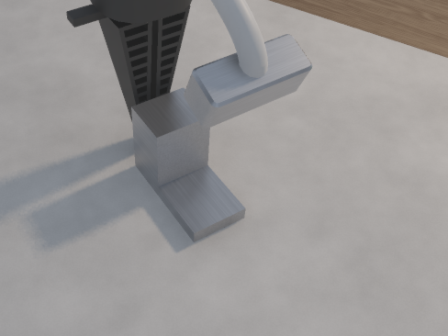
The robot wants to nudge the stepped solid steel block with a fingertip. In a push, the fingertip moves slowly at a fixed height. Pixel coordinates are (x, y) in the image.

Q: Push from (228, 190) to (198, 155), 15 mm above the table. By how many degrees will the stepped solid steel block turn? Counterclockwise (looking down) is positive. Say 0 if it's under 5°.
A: 9
